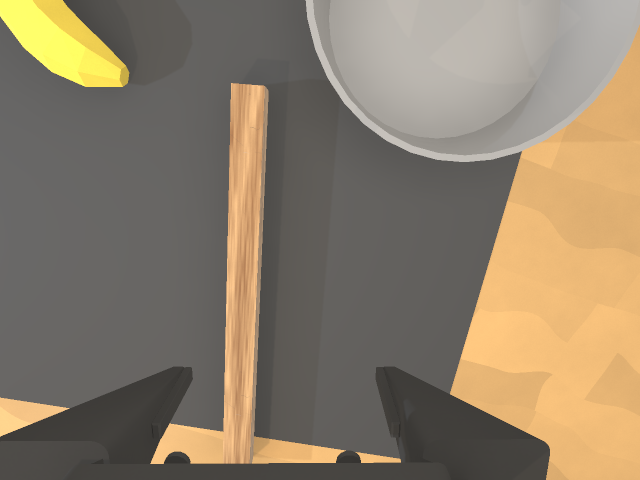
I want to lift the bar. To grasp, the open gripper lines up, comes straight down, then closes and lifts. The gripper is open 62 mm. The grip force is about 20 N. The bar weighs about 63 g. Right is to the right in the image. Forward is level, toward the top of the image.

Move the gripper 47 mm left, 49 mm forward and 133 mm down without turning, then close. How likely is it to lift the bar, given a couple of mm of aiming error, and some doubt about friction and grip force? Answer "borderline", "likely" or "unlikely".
likely

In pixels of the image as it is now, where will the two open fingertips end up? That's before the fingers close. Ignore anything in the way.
(176, 189) and (273, 190)

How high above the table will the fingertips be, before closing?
9 mm
